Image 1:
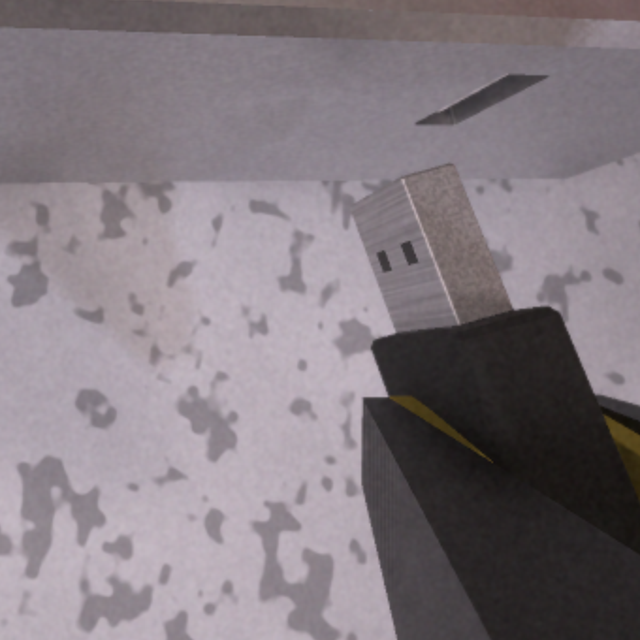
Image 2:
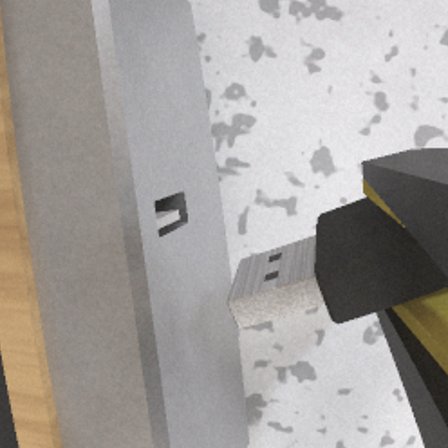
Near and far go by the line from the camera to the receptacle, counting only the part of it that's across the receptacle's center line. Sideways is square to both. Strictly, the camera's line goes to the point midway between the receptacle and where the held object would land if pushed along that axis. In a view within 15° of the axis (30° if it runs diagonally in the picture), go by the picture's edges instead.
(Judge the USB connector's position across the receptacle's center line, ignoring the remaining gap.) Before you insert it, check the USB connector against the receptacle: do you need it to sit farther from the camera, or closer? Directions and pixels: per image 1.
Farther
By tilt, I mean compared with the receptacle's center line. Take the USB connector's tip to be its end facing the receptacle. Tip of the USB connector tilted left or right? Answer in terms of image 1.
Left
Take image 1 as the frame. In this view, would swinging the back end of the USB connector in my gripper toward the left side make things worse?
No
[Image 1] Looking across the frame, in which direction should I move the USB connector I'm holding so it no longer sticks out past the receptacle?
To the right.
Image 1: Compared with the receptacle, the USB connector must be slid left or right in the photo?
Right
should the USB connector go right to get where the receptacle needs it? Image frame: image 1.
yes
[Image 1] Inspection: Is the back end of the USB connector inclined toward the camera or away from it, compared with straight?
The back end is inclined 8° away from the camera.
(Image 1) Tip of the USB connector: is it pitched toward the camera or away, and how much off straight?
Toward, 8°
